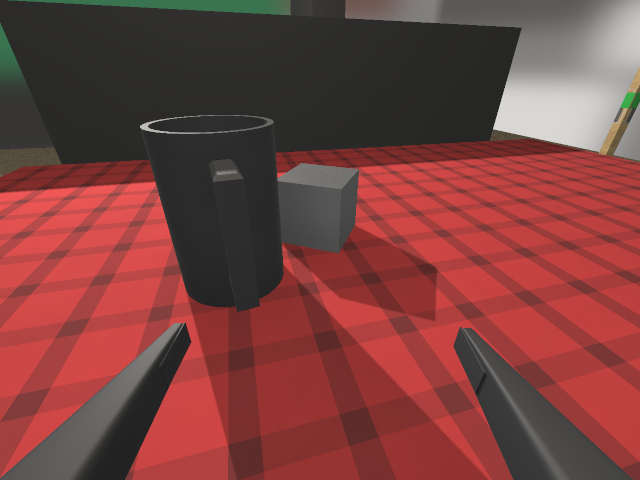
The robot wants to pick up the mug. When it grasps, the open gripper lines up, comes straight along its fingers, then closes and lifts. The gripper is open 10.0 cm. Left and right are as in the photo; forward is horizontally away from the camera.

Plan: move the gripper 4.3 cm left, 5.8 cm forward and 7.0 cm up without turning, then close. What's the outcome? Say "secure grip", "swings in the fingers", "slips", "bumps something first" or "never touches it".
never touches it

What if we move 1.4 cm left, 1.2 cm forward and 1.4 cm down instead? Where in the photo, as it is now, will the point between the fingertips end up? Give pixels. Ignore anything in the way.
[289, 334]

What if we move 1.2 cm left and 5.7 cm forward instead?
[300, 252]

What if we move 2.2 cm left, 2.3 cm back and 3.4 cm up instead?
[235, 309]

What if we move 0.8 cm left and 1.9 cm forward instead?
[303, 300]

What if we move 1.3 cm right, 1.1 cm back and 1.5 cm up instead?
[362, 326]

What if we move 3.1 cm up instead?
[322, 265]
